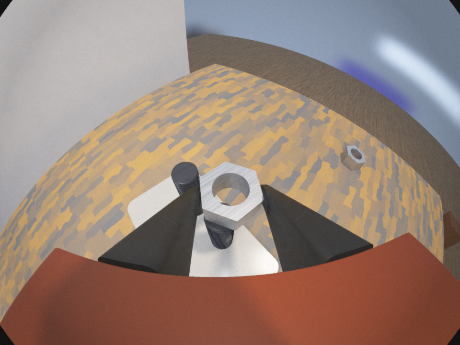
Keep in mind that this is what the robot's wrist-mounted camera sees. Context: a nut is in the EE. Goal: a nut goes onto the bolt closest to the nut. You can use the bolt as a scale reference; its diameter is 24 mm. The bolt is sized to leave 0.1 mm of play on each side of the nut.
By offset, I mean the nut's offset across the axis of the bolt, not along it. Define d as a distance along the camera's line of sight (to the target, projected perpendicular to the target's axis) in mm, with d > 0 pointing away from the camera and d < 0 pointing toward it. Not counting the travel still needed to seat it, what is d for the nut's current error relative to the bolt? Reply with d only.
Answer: 11.3

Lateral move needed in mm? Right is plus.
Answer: -7.2 mm

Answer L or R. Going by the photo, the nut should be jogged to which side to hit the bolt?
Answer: L
